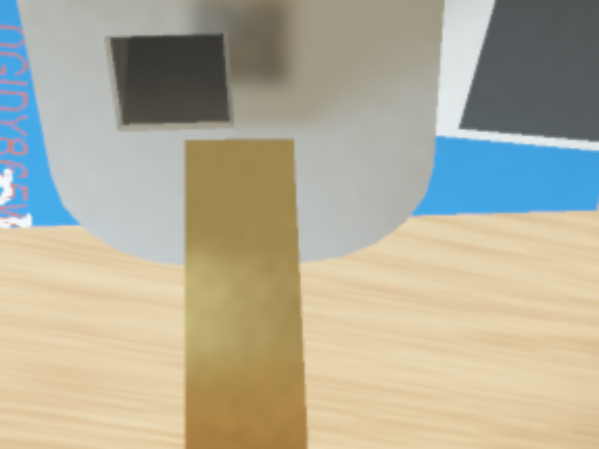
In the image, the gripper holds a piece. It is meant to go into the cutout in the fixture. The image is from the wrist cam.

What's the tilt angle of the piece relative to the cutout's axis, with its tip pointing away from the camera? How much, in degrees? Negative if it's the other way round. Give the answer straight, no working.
-5
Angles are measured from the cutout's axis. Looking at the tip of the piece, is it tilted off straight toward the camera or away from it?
Toward
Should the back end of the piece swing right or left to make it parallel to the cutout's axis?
Left
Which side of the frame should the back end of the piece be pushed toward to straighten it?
Left
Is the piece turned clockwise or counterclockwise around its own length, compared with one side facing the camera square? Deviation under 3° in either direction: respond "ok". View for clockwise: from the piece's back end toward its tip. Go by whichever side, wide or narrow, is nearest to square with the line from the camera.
ok
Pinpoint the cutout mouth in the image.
(171, 83)
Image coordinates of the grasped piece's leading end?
(239, 174)
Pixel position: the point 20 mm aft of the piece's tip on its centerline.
(244, 389)
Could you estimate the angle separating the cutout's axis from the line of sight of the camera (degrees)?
40°
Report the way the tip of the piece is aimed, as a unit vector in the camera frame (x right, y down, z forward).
[-0.02, -0.86, 0.51]
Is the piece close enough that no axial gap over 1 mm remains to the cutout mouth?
No
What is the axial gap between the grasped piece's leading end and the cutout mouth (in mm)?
7.7 mm
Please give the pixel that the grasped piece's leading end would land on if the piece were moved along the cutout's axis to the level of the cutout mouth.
(240, 107)
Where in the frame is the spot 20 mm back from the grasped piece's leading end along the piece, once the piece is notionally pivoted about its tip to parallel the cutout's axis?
(237, 374)
